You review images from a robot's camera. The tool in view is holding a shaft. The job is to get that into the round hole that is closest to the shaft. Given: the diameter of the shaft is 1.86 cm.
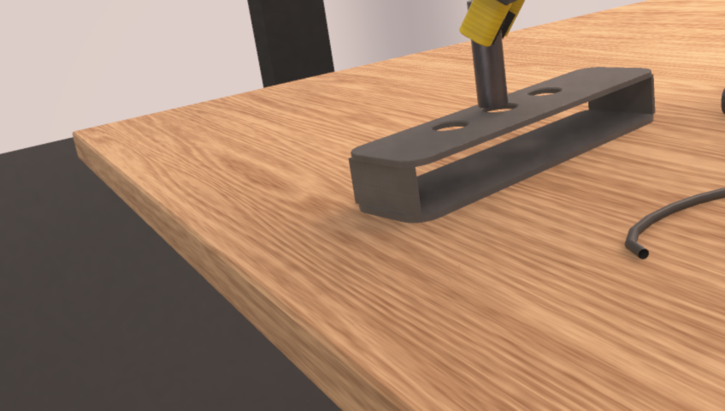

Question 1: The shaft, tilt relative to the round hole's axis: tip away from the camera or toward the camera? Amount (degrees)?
0 deg
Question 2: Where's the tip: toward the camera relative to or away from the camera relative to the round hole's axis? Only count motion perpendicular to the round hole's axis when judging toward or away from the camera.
toward
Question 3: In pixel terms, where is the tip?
(493, 104)
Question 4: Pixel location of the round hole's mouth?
(499, 107)
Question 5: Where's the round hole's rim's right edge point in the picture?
(517, 105)
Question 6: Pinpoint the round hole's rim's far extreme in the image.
(498, 103)
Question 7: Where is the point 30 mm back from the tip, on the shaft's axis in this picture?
(488, 55)
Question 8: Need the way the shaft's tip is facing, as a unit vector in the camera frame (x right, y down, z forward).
[0.15, 0.94, 0.30]
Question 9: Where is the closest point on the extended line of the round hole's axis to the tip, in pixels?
(498, 100)
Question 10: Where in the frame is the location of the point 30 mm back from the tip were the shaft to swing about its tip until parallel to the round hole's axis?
(488, 55)
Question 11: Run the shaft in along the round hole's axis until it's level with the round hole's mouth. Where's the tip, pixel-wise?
(493, 111)
